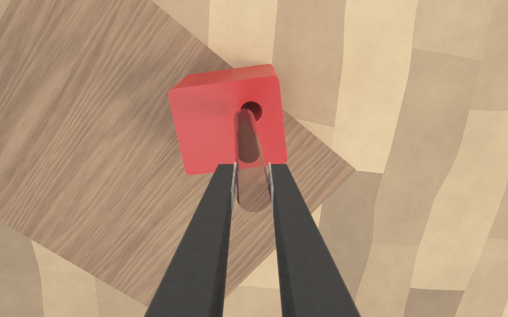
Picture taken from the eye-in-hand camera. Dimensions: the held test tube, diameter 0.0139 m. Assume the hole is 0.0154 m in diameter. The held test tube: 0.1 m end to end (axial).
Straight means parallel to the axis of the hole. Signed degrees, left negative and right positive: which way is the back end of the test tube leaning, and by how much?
+4°

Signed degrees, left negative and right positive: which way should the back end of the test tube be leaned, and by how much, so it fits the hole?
-4°

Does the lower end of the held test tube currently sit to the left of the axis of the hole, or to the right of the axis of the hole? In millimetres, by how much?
Left, 4.4 mm

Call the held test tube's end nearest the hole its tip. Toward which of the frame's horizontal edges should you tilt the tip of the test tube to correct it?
Toward the bottom edge

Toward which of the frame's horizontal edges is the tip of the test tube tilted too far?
Toward the top edge
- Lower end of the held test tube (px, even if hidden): [244, 118]
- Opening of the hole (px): [251, 112]
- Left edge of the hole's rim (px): [239, 112]
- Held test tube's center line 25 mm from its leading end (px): [245, 131]
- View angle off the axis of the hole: 14°
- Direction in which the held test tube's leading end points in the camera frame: [-0.06, -0.41, 0.91]
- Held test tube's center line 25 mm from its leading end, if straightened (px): [243, 129]
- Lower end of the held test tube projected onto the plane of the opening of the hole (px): [244, 112]
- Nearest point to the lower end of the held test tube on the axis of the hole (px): [250, 118]
